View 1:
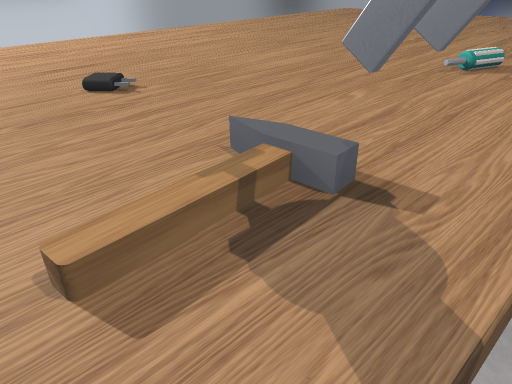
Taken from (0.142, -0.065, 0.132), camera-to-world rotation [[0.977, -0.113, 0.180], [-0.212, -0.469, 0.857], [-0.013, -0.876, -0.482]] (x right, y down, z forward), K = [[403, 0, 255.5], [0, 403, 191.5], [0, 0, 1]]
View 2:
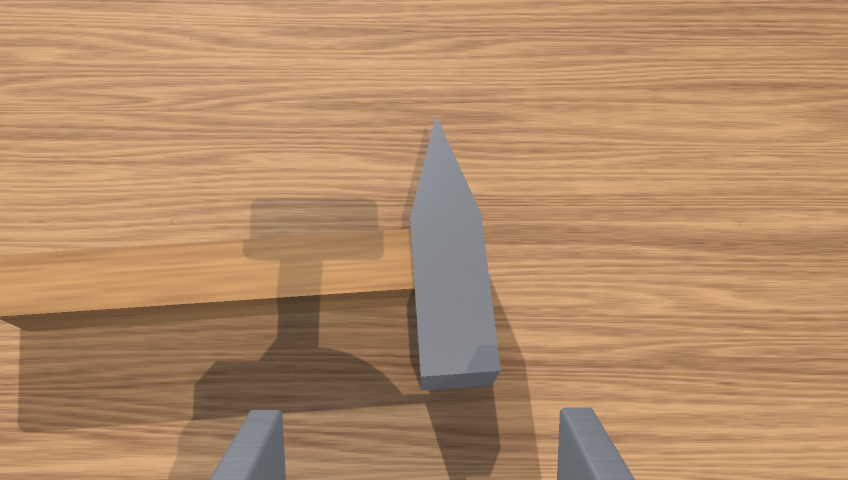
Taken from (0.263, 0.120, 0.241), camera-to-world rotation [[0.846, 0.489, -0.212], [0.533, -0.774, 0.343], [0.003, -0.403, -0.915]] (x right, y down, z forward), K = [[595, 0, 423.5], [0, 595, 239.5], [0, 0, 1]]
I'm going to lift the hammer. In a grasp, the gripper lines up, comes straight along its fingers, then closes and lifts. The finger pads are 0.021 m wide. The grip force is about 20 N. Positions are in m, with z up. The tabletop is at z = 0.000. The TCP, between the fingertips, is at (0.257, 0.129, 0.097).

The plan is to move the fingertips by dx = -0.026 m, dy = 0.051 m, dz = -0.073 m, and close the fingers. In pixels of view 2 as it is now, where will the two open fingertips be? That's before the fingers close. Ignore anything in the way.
(353, 305) and (517, 304)

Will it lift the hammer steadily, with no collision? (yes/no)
yes
